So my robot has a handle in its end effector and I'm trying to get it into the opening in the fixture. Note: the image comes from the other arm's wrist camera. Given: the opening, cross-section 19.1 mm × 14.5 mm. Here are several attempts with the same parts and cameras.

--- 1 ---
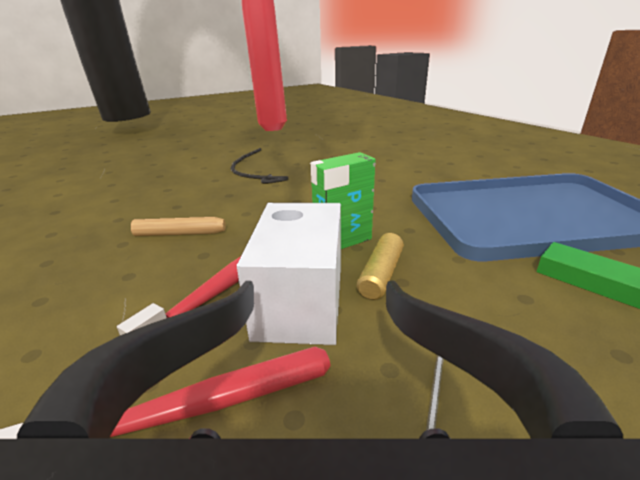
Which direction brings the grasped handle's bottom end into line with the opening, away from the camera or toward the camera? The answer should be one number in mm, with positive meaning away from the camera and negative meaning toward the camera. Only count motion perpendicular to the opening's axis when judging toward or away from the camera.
1
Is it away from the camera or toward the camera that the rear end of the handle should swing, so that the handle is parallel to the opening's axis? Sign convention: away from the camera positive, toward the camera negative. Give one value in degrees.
-2
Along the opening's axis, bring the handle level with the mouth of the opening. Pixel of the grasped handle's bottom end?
(281, 216)

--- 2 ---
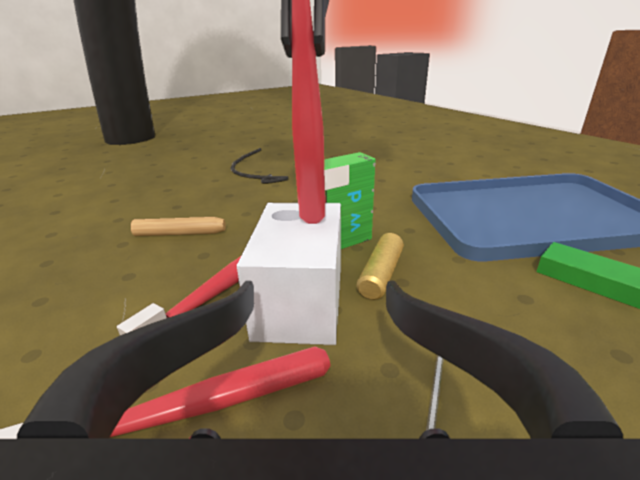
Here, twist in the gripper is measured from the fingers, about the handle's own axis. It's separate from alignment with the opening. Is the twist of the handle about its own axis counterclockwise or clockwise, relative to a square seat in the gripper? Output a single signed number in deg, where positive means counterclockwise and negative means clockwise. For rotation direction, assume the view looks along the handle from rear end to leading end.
0
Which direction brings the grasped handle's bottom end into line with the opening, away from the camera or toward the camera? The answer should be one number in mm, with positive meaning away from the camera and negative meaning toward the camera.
10
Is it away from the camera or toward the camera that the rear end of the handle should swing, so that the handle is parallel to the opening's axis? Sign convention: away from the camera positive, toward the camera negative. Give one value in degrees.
9
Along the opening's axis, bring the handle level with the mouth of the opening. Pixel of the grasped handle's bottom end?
(312, 221)

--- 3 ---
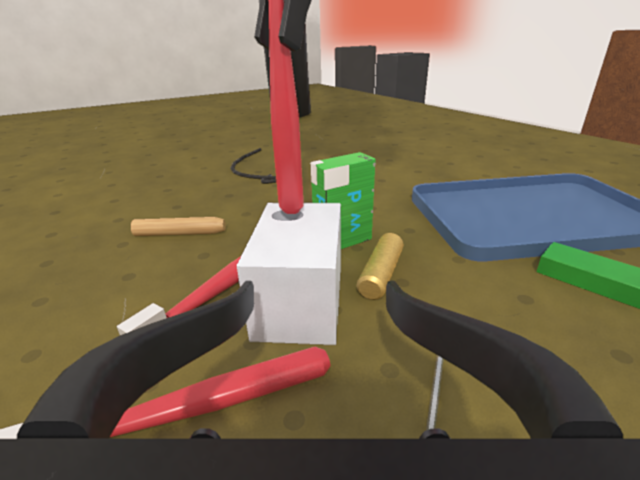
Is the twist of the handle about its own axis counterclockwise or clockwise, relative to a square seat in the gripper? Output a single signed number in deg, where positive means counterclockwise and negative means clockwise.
29
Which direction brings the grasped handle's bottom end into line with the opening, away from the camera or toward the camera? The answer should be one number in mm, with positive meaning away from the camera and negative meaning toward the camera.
-4
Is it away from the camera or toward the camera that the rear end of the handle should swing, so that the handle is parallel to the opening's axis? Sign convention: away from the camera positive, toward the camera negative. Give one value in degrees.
0
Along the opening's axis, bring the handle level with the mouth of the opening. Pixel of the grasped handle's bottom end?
(291, 211)

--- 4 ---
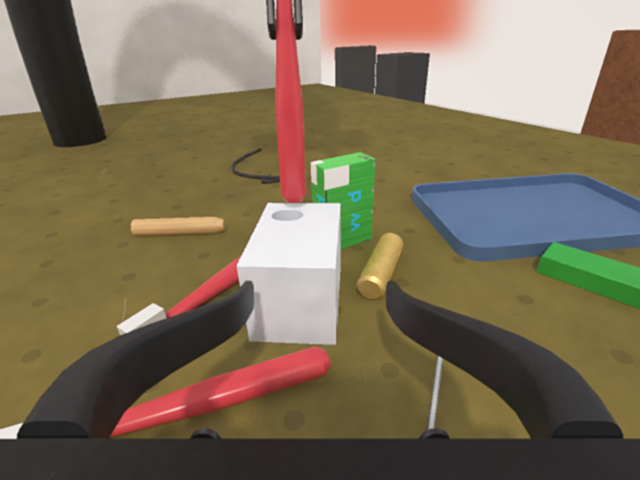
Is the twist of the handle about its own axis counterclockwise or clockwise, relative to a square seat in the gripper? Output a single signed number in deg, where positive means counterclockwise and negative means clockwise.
0
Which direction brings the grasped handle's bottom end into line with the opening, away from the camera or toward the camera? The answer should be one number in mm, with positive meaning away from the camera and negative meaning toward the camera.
-9
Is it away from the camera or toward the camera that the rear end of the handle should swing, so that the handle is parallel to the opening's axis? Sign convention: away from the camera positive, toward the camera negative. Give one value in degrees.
-3
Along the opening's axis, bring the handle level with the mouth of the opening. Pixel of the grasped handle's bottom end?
(294, 208)

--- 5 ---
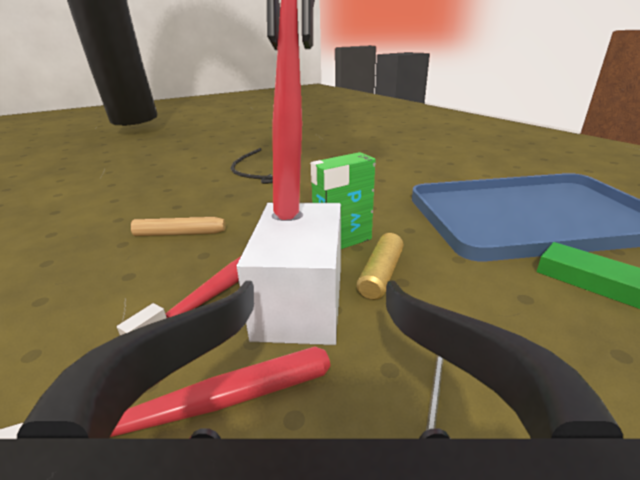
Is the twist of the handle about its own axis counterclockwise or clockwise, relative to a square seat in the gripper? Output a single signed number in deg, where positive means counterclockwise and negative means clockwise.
22
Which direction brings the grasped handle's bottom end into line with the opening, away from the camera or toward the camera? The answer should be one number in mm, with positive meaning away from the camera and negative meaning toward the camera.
5
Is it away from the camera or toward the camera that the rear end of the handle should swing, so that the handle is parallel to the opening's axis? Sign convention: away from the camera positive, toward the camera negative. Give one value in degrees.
2
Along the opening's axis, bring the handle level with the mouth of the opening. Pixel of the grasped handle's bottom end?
(286, 219)

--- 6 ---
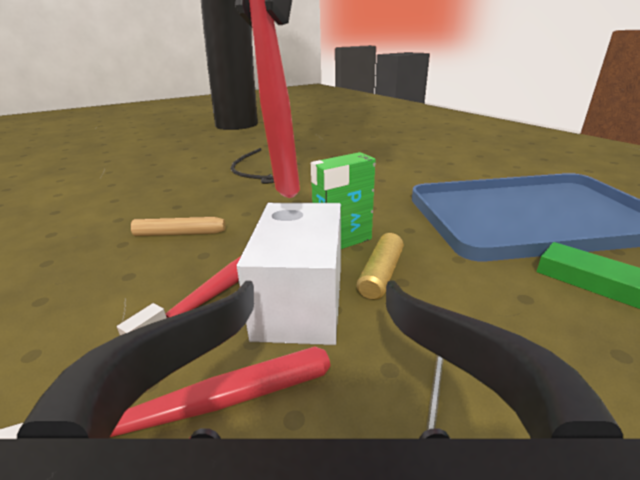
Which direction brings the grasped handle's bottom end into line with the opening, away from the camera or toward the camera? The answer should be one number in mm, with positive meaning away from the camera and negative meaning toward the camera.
1
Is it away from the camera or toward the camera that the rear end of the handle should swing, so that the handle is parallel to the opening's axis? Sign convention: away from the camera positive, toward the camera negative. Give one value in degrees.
14
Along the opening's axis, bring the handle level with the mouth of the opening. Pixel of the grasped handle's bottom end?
(290, 216)

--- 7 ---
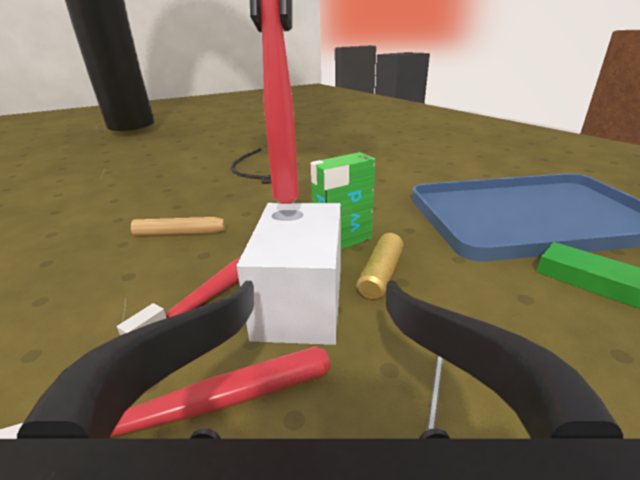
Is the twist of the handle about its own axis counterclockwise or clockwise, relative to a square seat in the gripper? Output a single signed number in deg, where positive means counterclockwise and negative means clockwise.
0
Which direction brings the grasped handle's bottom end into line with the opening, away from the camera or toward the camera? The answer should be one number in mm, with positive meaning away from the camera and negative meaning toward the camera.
0
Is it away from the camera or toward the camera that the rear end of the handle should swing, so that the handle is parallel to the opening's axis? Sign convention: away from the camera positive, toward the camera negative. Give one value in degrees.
0
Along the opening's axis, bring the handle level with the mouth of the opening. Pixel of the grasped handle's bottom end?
(287, 215)
